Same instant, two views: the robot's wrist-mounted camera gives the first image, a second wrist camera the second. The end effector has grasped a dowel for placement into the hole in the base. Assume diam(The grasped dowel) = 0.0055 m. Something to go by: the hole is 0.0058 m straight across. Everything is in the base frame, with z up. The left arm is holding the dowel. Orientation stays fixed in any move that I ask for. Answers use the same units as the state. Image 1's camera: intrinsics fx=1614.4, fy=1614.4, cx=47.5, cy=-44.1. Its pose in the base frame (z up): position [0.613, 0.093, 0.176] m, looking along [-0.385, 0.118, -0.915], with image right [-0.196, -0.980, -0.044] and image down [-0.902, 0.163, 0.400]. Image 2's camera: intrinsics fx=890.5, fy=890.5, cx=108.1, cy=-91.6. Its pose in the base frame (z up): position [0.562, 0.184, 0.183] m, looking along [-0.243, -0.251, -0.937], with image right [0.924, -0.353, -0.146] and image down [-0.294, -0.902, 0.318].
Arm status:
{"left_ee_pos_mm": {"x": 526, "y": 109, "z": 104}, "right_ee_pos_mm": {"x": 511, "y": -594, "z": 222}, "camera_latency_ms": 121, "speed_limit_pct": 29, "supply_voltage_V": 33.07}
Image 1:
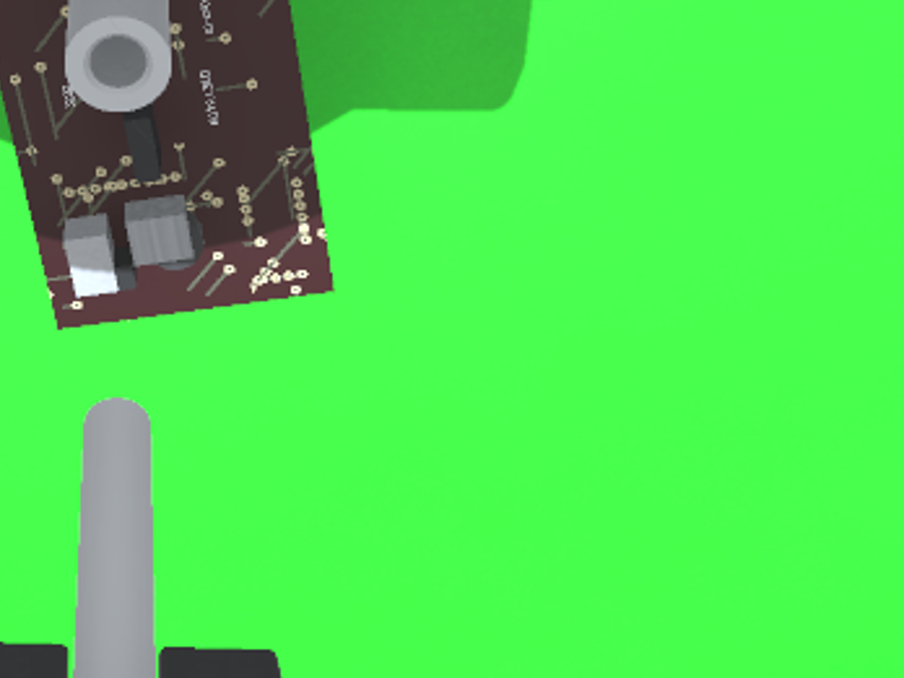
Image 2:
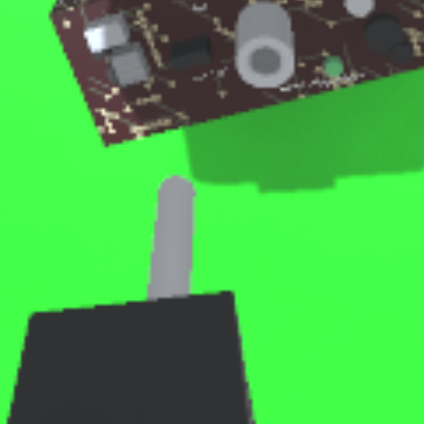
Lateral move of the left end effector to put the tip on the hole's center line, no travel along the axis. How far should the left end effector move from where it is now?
{"x": 14, "y": -2, "z": 0}
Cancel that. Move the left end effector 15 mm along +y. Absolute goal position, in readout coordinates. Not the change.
{"x": 526, "y": 124, "z": 104}
